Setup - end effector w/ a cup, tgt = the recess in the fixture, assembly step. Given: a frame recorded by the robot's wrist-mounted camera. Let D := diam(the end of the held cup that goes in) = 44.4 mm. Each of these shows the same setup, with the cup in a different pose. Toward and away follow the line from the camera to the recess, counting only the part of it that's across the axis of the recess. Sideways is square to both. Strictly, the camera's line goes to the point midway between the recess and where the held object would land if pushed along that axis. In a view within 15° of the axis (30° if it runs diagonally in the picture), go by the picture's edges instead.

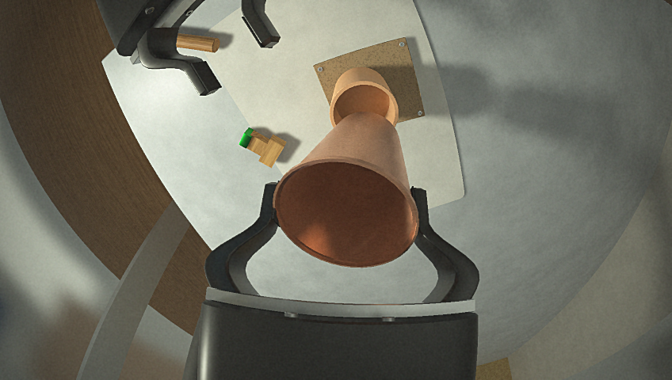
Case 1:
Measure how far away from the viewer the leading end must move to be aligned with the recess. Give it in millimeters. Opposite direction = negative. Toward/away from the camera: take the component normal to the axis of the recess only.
-8.8

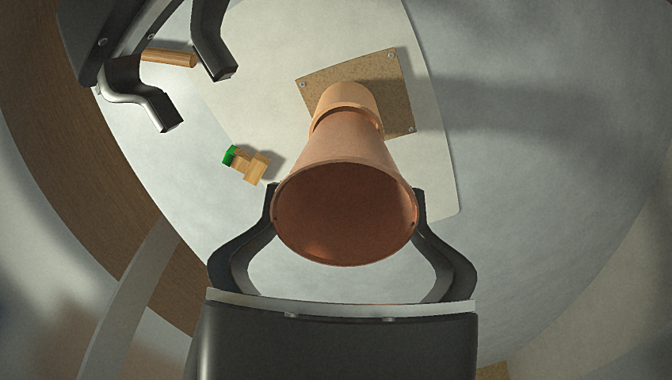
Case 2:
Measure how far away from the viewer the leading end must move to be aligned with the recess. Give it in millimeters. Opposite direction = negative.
-0.3

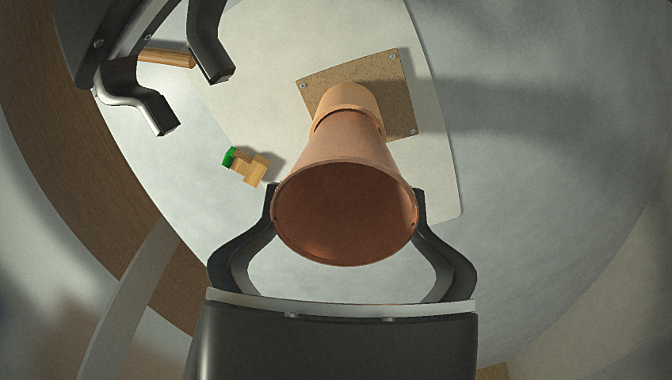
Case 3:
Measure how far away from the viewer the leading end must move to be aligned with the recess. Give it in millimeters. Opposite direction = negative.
0.0

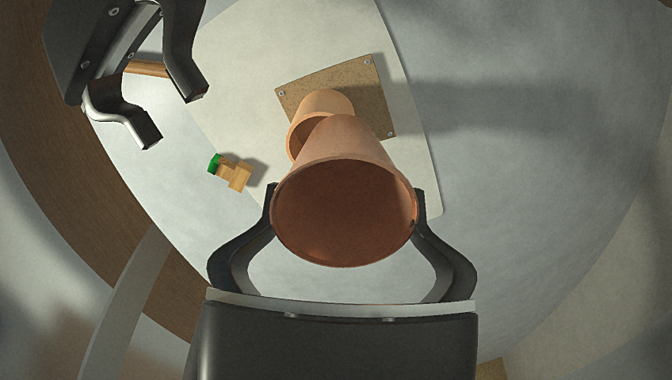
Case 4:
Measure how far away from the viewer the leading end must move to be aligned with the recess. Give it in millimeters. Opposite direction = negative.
5.6

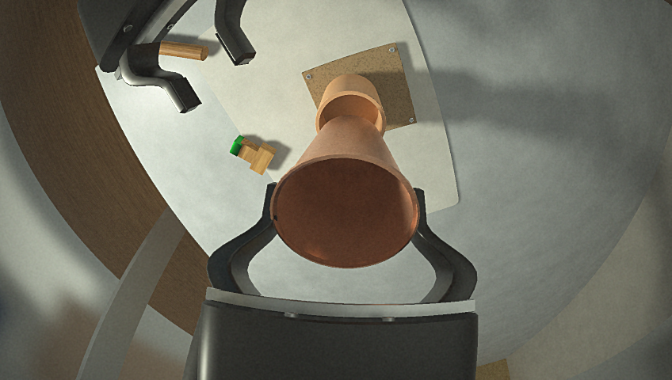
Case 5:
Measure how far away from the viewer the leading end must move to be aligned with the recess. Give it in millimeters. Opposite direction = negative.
-6.3

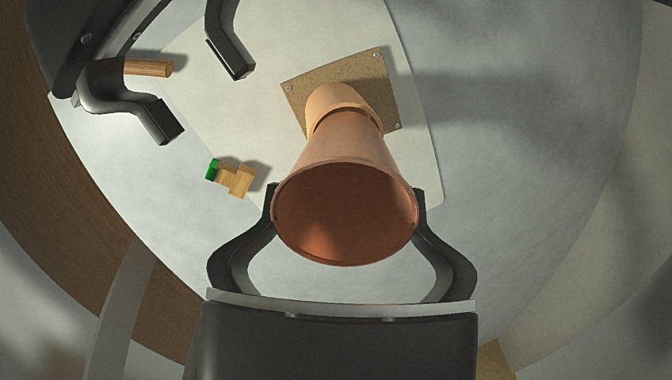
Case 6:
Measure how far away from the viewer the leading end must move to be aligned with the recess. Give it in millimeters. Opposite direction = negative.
-0.4

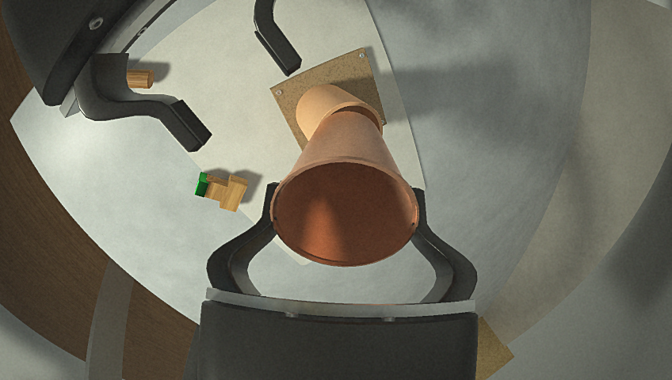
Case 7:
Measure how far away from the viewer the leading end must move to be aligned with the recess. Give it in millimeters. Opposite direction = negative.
4.3

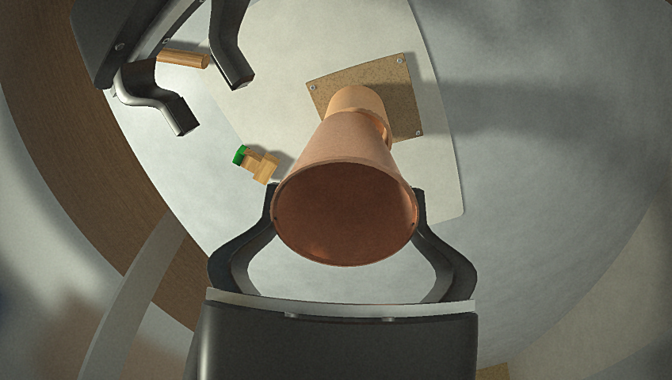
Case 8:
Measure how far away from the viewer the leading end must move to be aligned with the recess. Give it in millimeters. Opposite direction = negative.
4.7
